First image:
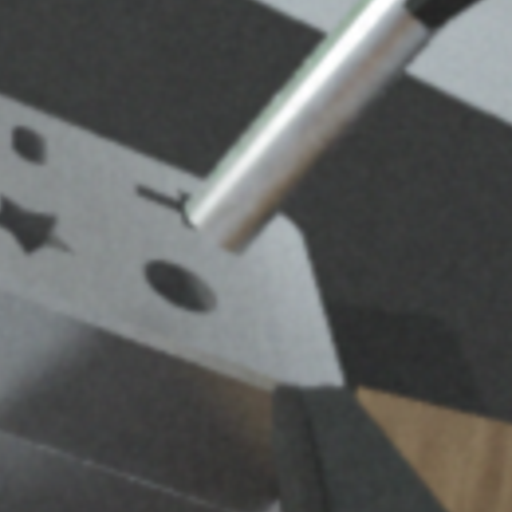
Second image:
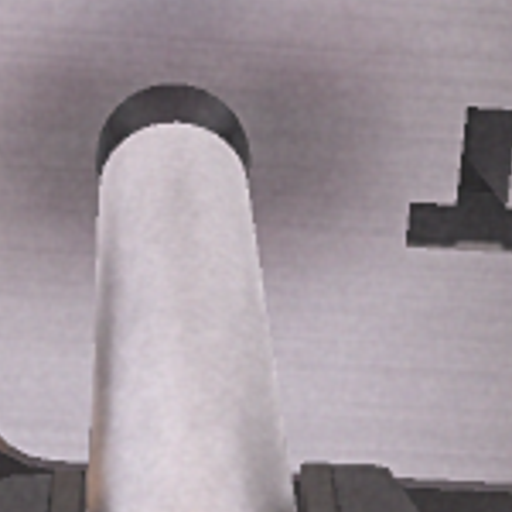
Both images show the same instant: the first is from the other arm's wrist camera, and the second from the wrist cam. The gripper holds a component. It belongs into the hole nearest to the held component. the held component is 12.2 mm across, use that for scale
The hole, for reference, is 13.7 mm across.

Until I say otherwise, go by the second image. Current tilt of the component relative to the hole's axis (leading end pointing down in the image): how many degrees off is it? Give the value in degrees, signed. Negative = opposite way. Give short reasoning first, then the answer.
Leading end at [173, 192]
30 mm back along its center line: [184, 381]
If it were straight, that would be at [174, 300]
The difference has a component of 83.2 px down in the image
At about 14.63 px/mm, that's 83.2 / 14.63 = 5.7 mm
Its back end leans asin(5.7 / 30) = 11° that way, so its leading end points up in the image
Answer: -11
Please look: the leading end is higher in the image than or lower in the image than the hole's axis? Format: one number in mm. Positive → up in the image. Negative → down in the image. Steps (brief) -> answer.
Leading end at [173, 192], hole at [173, 161]
Gap along the axis ≈ 12.0 mm
Pushed straight in, it lands at [173, 161]
Its miss has a component of 0.0 px up in the image
Scale that way ≈ 11.15 px/mm
Offset = 0.0 / 11.15 = 0.0 mm
Answer: 0.0
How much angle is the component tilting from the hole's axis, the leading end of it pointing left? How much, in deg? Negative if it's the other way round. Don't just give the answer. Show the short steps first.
Leading end at [173, 192]
30 mm back along its center line: [184, 381]
If it were straight, that would be at [174, 300]
The difference has a component of 8.1 px right
At about 15.34 px/mm, that's 8.1 / 15.34 = 0.5 mm
Its back end leans asin(0.5 / 30) = 1° that way, so its leading end points left
Answer: 1
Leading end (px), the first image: [214, 228]
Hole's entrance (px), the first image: [180, 286]
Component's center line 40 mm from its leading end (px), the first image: [381, 36]
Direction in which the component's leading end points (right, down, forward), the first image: [-0.61, 0.71, 0.36]
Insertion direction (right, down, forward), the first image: [-0.45, 0.77, 0.45]
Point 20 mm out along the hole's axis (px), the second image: [173, 216]
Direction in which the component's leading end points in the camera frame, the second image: [-0.07, -0.49, 0.87]
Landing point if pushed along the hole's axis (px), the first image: [180, 286]
